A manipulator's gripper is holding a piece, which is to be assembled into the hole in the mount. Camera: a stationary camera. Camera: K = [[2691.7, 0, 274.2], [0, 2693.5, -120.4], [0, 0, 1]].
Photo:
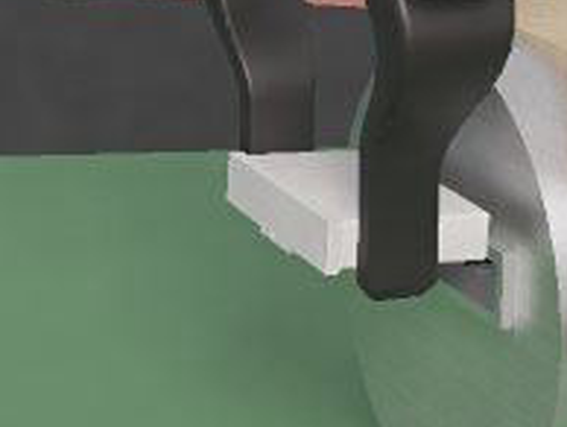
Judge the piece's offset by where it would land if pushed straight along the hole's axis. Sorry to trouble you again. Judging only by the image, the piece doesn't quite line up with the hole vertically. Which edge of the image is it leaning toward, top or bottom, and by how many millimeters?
Top, 7.1 mm
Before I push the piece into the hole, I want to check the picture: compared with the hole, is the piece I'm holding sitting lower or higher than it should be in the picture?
higher
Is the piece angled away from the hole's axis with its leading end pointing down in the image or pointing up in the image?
Down
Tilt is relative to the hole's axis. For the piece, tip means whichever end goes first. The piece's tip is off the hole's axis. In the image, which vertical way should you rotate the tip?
Up
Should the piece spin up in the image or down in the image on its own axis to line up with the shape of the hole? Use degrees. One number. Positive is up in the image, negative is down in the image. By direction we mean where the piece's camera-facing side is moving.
0
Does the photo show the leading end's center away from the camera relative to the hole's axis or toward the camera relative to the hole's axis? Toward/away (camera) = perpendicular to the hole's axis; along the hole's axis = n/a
Toward
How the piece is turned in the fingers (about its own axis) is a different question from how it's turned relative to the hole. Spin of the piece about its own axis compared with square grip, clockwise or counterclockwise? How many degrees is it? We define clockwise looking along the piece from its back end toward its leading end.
0°
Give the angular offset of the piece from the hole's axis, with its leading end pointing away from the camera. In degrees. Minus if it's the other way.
-1
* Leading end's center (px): x=432, y=201
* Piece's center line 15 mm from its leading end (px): x=336, y=207
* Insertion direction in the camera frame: [0.92, -0.05, 0.39]
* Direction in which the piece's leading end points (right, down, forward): [0.93, -0.01, 0.37]
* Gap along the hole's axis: 1.9 mm
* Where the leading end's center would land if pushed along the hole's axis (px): x=444, y=200
